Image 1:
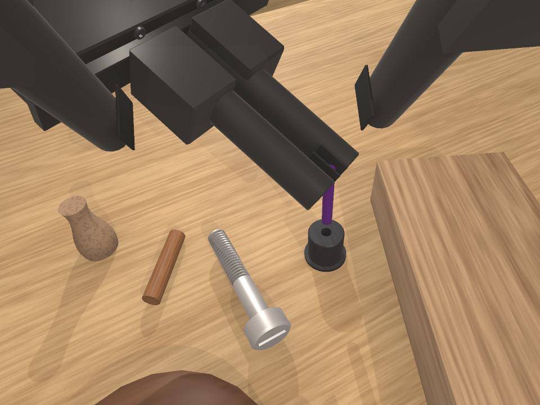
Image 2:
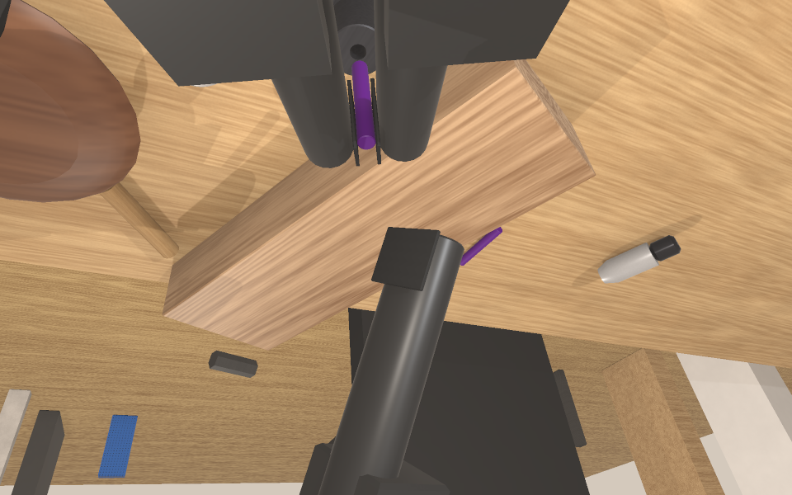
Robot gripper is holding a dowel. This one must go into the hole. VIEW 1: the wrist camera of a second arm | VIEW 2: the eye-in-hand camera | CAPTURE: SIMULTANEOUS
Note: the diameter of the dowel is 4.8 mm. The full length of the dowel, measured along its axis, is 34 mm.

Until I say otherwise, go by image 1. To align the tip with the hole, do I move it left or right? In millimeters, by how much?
0.0 mm
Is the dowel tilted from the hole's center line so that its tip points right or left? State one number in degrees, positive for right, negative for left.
0
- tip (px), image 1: (326, 221)
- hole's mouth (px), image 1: (326, 232)
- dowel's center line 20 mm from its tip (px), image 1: (328, 191)
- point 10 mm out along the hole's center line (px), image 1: (326, 218)
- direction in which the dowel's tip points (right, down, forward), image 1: [0.08, 0.68, 0.73]
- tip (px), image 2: (359, 67)
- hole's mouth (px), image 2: (358, 52)
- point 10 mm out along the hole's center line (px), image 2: (359, 71)
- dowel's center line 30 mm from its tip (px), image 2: (365, 133)
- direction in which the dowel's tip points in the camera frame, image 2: [-0.10, -0.80, 0.59]
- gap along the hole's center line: 8.2 mm
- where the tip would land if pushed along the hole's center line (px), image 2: (358, 52)
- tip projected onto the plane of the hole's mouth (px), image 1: (326, 232)
